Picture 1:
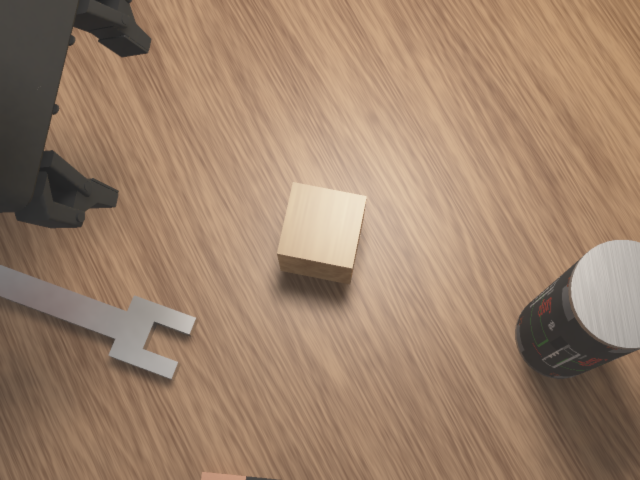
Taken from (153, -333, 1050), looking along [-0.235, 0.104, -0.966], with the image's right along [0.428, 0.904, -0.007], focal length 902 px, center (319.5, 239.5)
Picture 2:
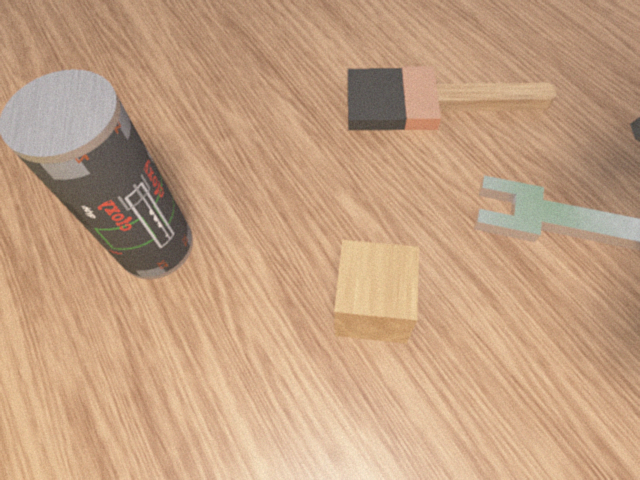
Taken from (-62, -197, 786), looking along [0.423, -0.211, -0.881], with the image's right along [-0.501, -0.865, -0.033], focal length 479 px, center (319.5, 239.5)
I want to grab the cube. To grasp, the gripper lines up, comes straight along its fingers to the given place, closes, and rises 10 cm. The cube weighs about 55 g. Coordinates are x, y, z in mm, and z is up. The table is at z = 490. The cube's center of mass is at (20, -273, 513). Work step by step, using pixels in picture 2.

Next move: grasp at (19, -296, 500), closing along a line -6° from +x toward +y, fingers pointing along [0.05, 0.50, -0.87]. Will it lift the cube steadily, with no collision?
Open fingertips: (379, 238) and (435, 335)
Their height above the table: 10 mm
Way in: clear.
The fingers overlap it by 30 mm from their tips.
They meet a corner or a slope.
That's too steep for friction to hold.
Answer: No
